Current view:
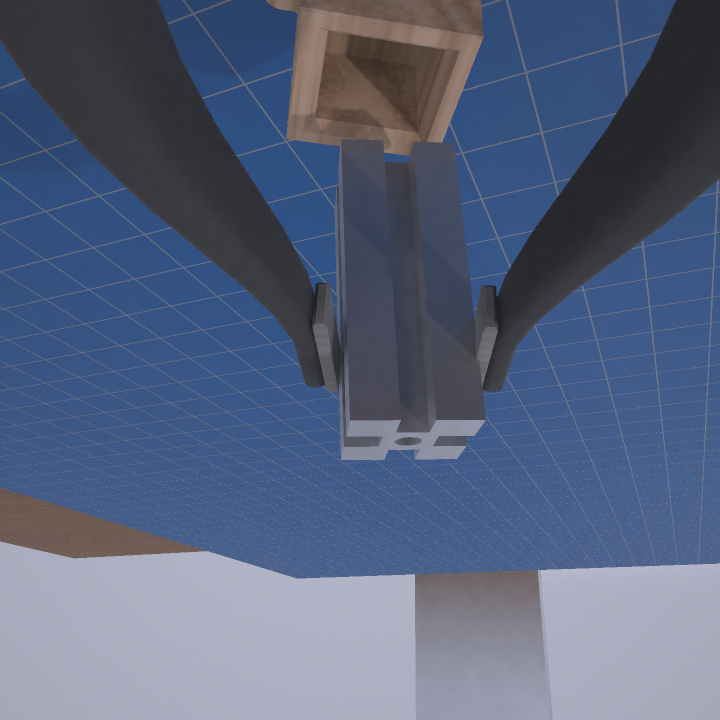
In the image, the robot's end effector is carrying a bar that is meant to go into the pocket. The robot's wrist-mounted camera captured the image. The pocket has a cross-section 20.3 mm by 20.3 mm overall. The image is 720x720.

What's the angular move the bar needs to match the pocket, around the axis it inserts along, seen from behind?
4 degrees clockwise
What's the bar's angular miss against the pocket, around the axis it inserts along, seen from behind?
4 degrees counterclockwise
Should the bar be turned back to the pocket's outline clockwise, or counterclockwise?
clockwise
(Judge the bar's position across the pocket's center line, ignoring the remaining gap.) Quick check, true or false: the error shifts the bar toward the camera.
False
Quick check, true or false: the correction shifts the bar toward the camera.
True
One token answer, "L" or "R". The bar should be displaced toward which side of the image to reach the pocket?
L
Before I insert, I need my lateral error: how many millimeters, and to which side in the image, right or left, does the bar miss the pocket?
3.0 mm, right
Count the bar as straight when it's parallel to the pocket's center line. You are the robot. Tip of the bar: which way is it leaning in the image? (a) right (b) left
b
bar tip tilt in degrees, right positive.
-4
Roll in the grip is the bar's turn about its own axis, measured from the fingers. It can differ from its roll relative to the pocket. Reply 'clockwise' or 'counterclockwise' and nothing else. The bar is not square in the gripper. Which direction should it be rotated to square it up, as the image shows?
counterclockwise
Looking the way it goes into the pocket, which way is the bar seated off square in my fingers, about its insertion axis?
Clockwise
